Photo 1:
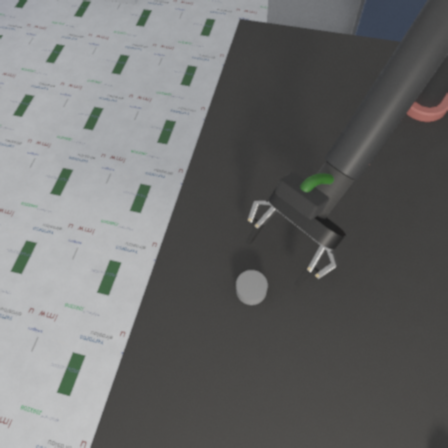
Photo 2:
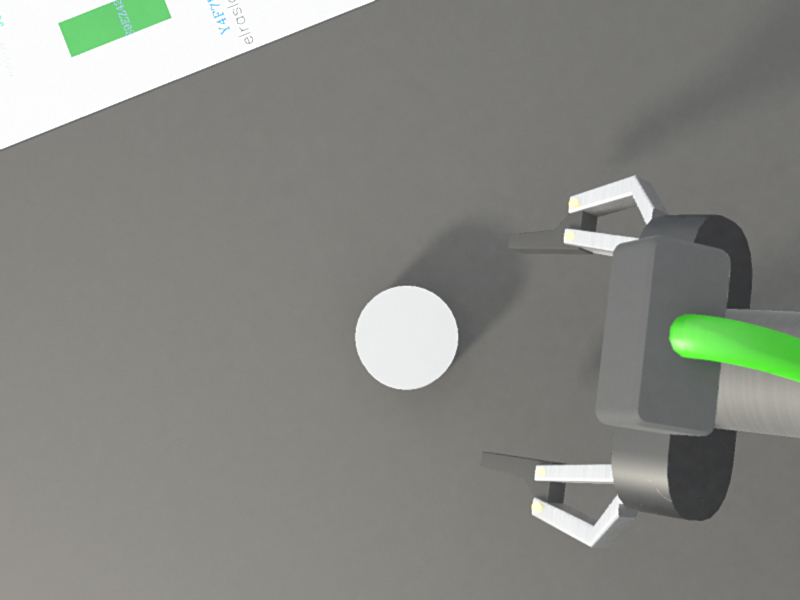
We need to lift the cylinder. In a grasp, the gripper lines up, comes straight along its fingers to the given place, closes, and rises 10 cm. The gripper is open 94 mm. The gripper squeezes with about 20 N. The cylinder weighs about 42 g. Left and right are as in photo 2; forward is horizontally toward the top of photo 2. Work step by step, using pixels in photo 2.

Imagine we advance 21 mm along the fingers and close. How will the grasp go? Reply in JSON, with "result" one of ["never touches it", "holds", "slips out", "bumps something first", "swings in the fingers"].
Open fingertips: [454, 446] and [479, 250]
Their height above the table: 23 mm
Way in: clear.
Between the pads: nothing. They close 2 mm short of it.
Answer: {"result": "never touches it"}
